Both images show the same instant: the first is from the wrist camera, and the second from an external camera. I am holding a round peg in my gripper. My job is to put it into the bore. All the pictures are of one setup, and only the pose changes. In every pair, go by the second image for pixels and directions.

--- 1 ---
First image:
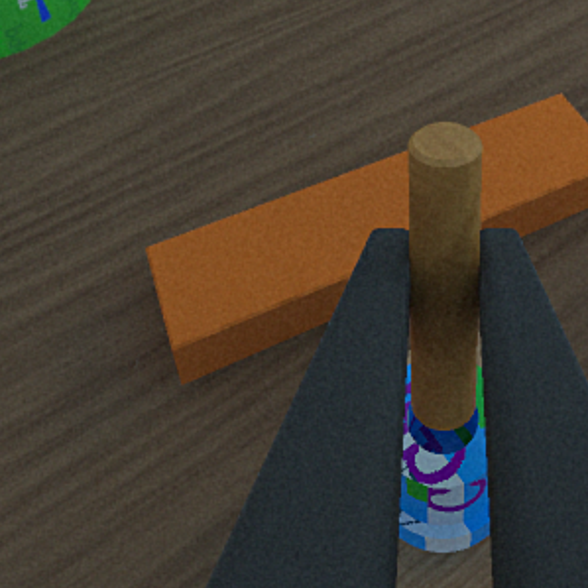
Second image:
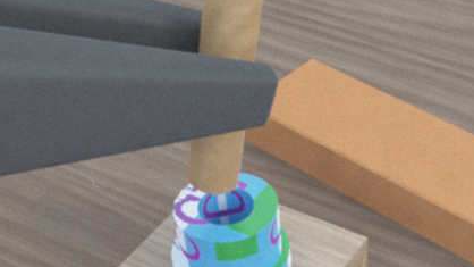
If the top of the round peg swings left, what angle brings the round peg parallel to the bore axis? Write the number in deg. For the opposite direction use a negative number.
+11
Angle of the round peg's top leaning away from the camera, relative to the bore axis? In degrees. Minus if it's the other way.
+3
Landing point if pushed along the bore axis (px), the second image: (216, 208)
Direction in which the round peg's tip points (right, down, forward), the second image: [-0.16, 0.74, 0.65]

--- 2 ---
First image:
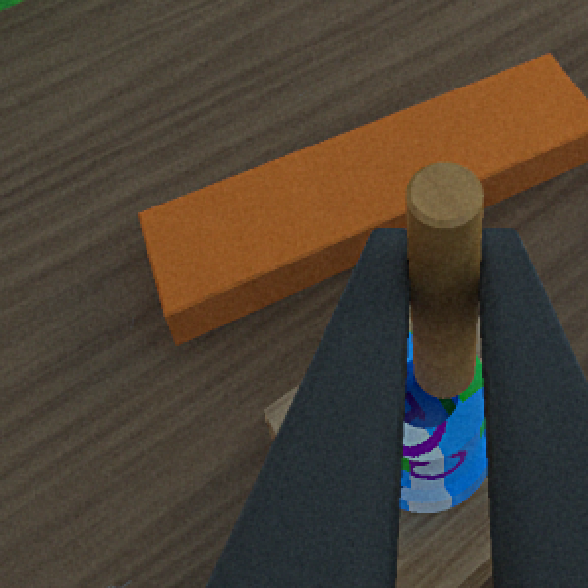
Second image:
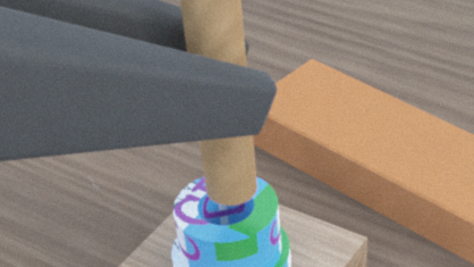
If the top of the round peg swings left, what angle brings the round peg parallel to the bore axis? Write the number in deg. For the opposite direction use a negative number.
0
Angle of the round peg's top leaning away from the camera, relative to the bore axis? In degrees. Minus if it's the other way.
0
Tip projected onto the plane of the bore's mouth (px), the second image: (234, 214)
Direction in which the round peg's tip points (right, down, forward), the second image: [0.02, 0.70, 0.71]

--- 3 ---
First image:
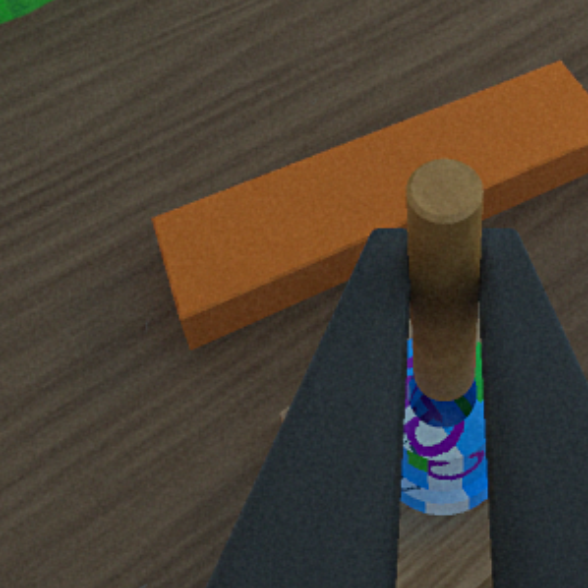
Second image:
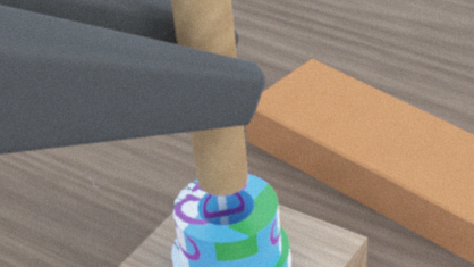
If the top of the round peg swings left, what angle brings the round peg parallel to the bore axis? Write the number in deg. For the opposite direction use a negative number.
0
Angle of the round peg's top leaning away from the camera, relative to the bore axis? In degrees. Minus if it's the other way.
0
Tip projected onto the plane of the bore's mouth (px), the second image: (226, 206)
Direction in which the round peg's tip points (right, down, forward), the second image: [0.02, 0.70, 0.71]

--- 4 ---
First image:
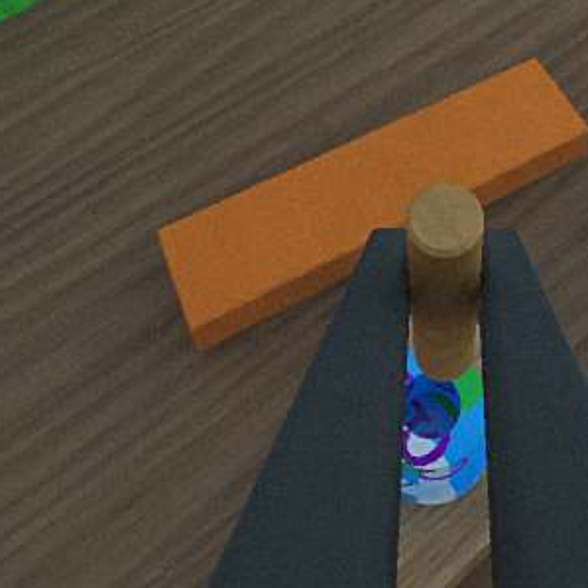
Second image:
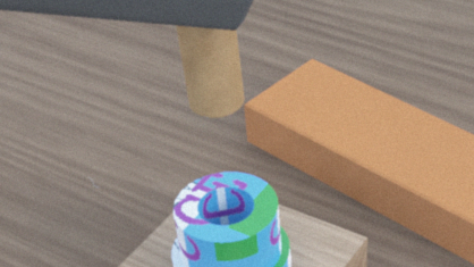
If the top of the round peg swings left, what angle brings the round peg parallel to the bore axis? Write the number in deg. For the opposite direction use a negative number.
-1
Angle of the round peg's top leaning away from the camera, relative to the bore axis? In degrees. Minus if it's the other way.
0
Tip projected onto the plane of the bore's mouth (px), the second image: (230, 213)
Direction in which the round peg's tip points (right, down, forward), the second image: [0.04, 0.70, 0.72]

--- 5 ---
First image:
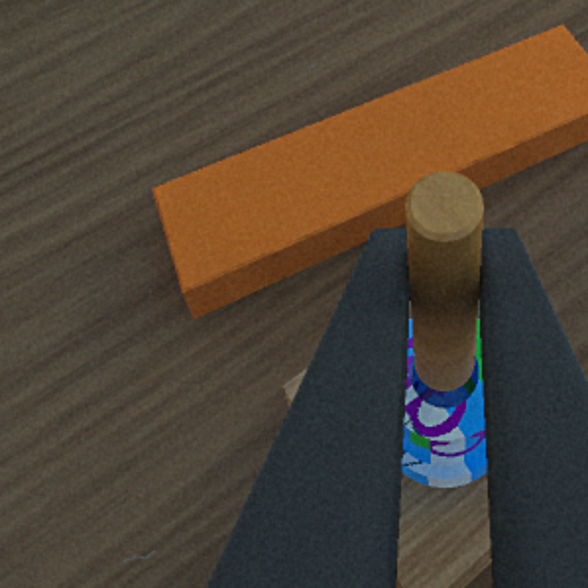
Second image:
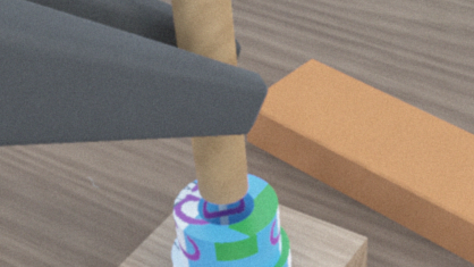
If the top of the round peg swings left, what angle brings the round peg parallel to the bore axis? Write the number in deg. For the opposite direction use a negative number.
0
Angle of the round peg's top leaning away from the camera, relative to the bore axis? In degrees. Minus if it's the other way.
0
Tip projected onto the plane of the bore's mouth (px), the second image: (225, 205)
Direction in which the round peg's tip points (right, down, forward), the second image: [0.02, 0.70, 0.71]

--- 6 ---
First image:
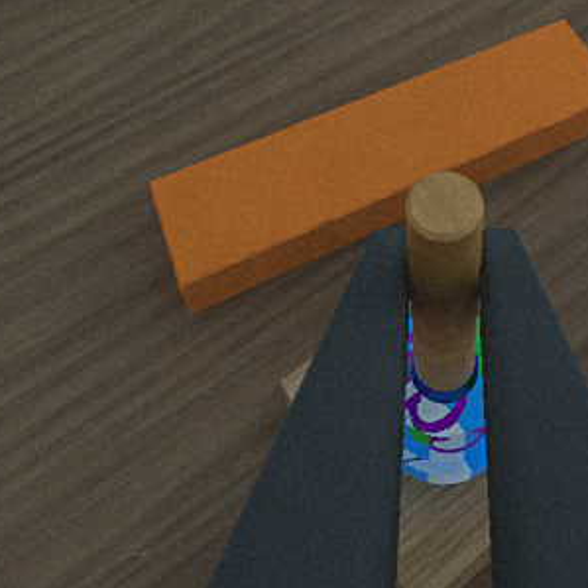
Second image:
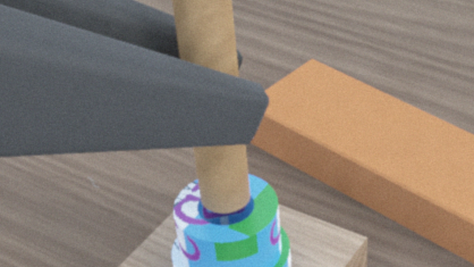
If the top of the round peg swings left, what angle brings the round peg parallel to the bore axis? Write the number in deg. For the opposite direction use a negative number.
0
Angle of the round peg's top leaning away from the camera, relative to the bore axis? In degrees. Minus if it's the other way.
0
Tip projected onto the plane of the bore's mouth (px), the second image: (226, 205)
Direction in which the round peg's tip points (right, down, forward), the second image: [0.02, 0.71, 0.71]
